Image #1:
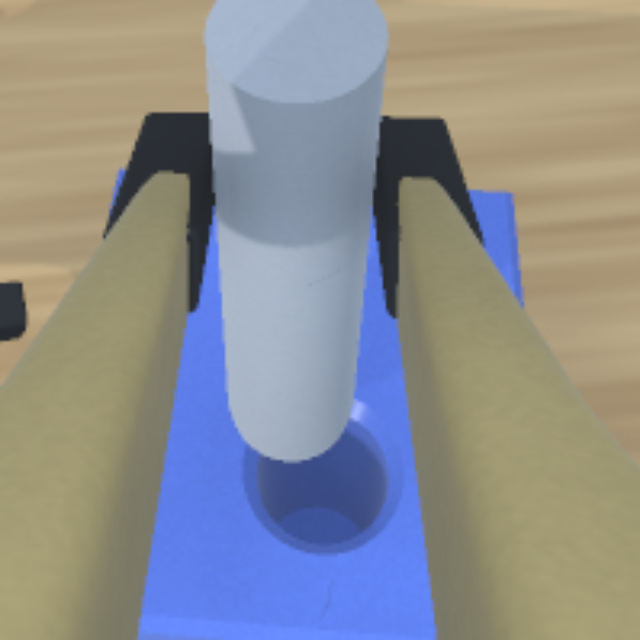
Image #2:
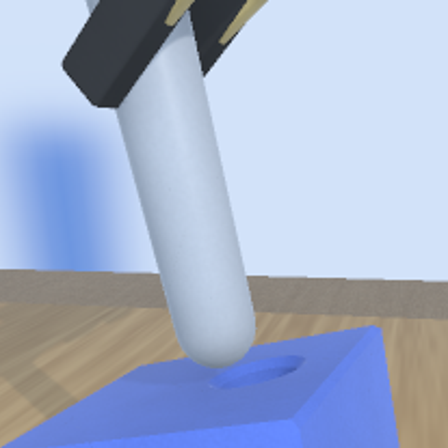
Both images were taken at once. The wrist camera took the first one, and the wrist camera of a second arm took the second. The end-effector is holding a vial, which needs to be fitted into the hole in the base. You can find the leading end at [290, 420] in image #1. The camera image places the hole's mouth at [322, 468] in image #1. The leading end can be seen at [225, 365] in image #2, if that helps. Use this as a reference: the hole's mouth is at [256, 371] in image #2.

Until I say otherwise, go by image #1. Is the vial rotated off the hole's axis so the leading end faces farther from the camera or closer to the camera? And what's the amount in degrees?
Farther, 1°
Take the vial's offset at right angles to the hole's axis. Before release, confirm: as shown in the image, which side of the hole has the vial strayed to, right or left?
Left
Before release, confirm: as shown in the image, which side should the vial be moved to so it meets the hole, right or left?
Right
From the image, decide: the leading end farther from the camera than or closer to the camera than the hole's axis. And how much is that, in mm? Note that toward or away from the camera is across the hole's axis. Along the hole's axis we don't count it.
Farther, 4.2 mm
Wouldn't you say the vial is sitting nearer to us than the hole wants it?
No
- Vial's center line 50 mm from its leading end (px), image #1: [294, 169]
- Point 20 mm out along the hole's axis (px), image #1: [327, 386]
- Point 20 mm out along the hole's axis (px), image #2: [230, 261]
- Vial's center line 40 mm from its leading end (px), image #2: [165, 119]
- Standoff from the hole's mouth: 3.0 mm
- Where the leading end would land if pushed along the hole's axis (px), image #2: [229, 381]
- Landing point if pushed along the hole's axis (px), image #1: [290, 431]
